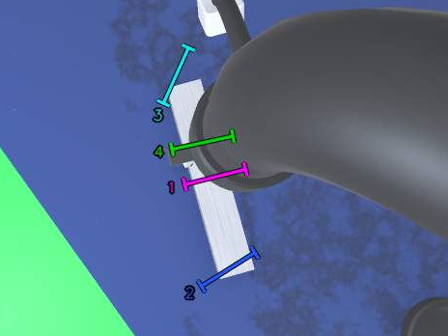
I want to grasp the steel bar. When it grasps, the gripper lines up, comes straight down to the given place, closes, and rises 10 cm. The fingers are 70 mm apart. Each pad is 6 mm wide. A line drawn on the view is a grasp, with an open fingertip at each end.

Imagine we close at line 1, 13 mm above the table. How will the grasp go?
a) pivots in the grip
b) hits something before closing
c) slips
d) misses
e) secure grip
e
